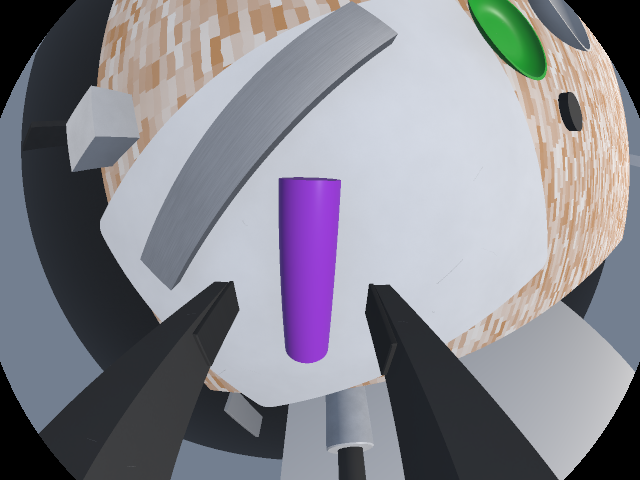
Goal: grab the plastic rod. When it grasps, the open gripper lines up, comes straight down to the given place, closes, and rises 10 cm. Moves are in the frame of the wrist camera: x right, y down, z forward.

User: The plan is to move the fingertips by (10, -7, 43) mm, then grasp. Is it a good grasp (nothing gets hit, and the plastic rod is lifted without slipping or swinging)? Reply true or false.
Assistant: true

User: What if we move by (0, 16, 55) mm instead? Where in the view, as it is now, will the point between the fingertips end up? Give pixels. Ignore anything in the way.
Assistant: (307, 299)

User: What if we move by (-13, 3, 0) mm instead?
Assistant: (273, 304)

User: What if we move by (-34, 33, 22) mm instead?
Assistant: (251, 336)

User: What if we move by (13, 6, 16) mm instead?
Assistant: (325, 301)

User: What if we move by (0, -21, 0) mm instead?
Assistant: (299, 255)

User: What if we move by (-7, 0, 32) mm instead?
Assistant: (294, 285)

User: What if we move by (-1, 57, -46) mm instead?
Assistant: (292, 454)
